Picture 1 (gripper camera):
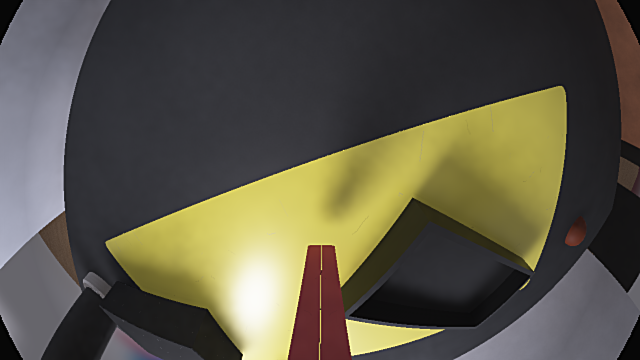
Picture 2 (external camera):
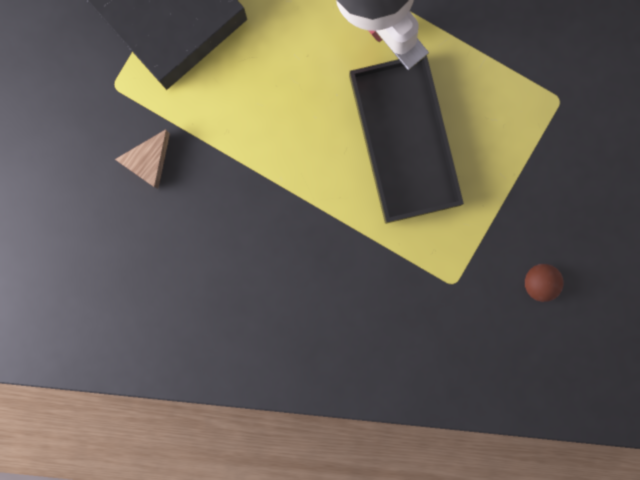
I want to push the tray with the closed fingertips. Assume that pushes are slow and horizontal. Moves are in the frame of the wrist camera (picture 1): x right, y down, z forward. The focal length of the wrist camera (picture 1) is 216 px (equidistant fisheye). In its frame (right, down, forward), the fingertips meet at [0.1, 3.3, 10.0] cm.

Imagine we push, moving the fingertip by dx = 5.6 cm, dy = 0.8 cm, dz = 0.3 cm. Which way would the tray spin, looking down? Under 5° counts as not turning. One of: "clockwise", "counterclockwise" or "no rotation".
clockwise
